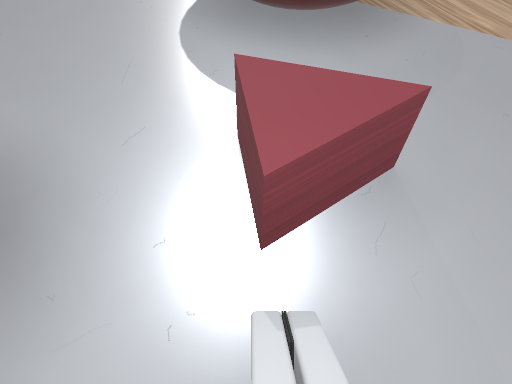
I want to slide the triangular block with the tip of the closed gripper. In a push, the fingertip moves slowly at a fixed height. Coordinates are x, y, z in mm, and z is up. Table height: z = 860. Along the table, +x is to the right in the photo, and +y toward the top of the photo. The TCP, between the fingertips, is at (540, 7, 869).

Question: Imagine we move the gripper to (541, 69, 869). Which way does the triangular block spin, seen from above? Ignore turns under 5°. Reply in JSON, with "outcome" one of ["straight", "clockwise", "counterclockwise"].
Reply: {"outcome": "clockwise"}

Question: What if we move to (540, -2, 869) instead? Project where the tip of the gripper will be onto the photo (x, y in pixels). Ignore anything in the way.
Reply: (285, 373)
